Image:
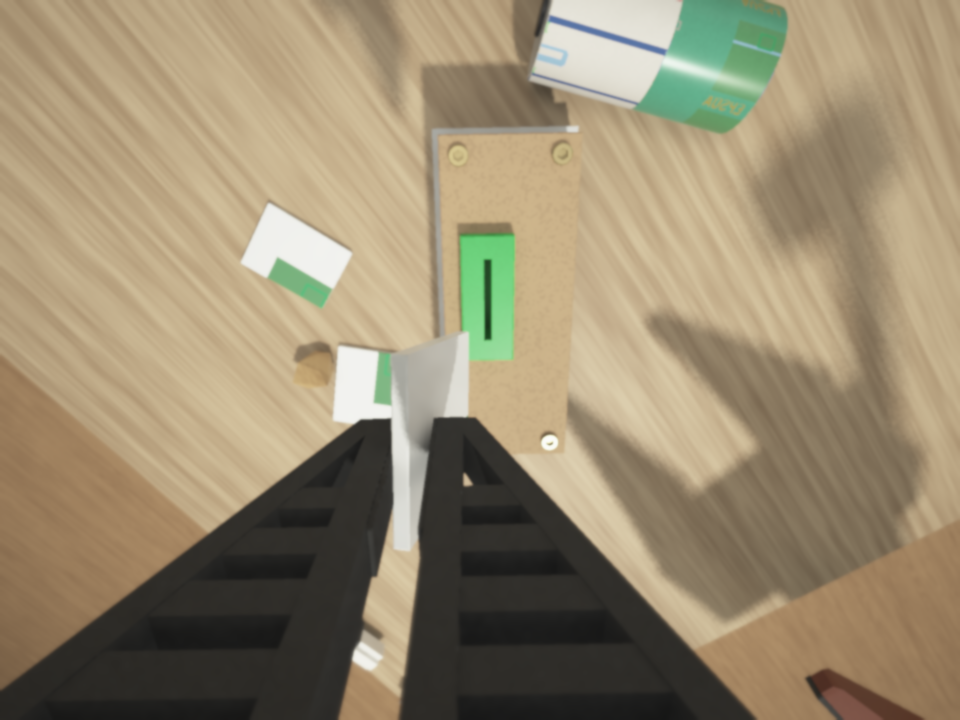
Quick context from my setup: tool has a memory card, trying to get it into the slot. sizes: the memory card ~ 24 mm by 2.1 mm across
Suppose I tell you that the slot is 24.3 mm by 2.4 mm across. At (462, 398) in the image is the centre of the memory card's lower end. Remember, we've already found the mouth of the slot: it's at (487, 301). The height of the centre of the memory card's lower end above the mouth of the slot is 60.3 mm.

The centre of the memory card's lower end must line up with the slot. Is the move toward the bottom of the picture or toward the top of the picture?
Up
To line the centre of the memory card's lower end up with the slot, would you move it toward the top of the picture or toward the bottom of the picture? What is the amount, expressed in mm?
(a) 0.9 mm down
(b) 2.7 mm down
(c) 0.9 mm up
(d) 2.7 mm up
d
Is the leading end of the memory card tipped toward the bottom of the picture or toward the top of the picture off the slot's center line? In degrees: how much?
Down, 12 degrees
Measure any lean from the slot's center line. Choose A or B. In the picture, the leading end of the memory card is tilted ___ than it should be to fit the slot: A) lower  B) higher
A
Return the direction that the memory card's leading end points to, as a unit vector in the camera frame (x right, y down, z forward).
[0.22, -0.14, 0.97]
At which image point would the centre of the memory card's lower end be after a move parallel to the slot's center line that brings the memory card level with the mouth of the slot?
(465, 310)
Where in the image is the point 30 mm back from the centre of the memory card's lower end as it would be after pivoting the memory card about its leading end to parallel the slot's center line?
(459, 501)
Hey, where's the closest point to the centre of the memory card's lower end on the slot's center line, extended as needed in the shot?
(499, 384)
